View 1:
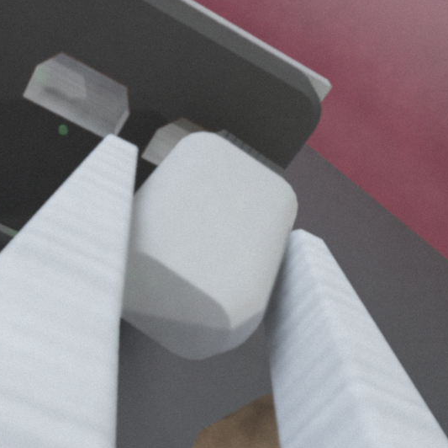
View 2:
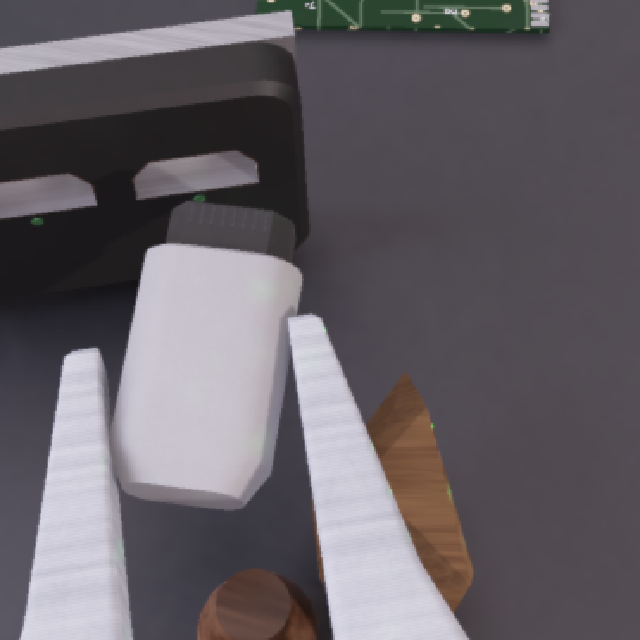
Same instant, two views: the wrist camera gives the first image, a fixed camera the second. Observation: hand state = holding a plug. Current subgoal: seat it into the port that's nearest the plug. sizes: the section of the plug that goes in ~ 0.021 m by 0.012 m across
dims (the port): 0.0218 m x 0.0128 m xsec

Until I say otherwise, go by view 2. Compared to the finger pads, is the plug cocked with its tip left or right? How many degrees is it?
17° right
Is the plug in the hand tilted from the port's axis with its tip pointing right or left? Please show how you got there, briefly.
Tip at (233, 217)
30 mm back along its center line: (203, 385)
If it were straight, that would be at (255, 378)
The difference has a component of 53.1 px left
At about 6.14 px/mm, that's 53.1 / 6.14 = 8.6 mm
Its tail end leans asin(8.6 / 30) = 17° that way, so its tip points right
Answer: right
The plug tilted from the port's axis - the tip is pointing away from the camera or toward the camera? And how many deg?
7° toward
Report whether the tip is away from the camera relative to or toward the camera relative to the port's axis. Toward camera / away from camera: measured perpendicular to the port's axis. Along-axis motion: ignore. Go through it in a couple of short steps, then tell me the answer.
View 2: tip at (233, 217), port at (195, 173)
View 1: tip at (239, 172), port at (197, 156)
Let g be the gap along the axis, d the offset away from view 2's camera, and s the offset to the right in view 2
s ≈ 5.6 mm
In view 2 it looks 8.3 mm out along the axis: 0.87 g + 0.49 d = 8.3
In view 1 it looks 8.4 mm across the axis (right is positive): -0.58 d + 0.82 s = 8.4
Solving: g = 13.2 mm, d = -6.6 mm
Answer: toward
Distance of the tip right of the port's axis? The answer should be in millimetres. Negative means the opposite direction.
5.6
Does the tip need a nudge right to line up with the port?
no
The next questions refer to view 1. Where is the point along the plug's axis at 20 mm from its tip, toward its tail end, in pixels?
(214, 216)
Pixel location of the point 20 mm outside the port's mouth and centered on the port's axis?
(200, 200)
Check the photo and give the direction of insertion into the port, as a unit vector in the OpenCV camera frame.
[0.03, -0.51, 0.86]
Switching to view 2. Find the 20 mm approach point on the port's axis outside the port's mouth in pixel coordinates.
(208, 274)
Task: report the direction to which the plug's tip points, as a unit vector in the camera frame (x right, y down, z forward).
[0.12, -0.89, 0.43]
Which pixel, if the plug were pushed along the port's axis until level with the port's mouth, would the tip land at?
(224, 151)
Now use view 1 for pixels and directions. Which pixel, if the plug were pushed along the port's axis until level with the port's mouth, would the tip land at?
(234, 144)
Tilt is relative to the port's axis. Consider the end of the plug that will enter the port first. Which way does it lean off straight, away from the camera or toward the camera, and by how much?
Away from the camera, 6°
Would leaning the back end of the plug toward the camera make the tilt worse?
Yes
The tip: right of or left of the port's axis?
right
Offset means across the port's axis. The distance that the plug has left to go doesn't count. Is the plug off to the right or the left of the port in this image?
The right
